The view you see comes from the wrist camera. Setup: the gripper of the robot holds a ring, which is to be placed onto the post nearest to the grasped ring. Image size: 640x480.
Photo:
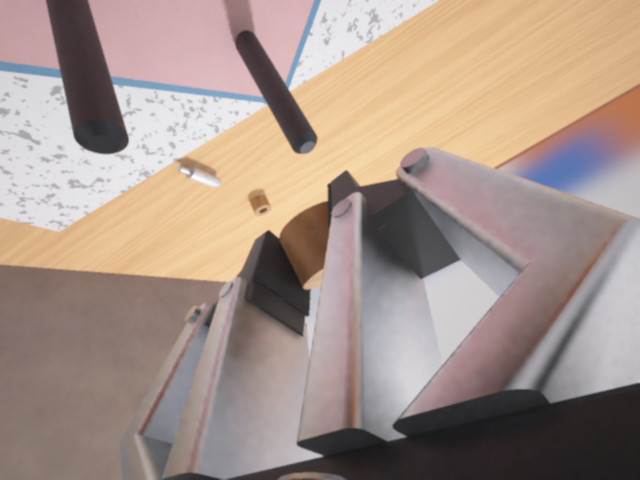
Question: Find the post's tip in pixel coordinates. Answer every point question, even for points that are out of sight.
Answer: x=307, y=147
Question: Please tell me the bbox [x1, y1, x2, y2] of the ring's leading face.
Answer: [278, 199, 345, 243]
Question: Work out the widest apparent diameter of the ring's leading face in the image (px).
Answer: 75 px
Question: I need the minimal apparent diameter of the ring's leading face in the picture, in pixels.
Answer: 29 px
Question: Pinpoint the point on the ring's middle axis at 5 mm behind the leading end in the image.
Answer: x=320, y=236
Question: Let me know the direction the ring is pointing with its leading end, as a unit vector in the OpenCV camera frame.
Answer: [-0.46, -0.83, 0.32]
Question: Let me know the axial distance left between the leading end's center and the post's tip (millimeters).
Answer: 22.5 mm
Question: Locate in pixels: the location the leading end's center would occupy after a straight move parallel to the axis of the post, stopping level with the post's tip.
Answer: x=284, y=169
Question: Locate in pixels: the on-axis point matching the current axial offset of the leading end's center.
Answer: x=339, y=202
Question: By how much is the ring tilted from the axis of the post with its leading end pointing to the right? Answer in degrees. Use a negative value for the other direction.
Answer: -1
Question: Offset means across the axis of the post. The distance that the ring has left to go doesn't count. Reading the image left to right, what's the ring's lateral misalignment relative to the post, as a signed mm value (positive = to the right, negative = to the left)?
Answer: -10.1 mm
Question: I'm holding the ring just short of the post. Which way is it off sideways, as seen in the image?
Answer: Left.
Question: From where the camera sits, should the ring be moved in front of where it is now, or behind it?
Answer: in front
